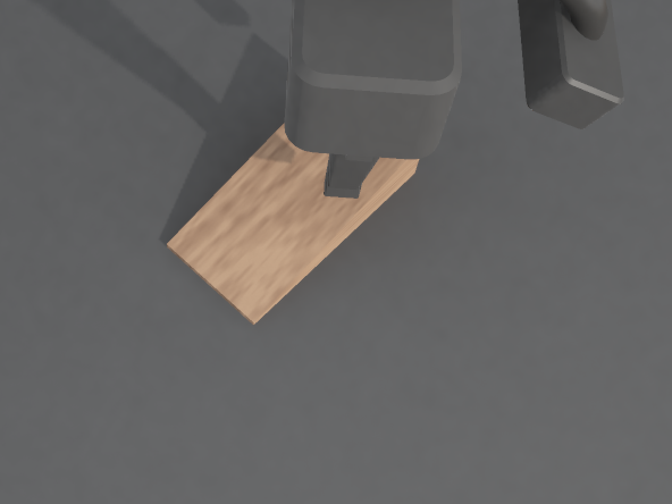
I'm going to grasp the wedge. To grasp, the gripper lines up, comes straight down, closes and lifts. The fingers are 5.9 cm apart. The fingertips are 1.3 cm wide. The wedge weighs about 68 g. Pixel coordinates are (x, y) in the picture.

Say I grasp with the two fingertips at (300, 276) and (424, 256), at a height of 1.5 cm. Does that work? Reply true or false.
false
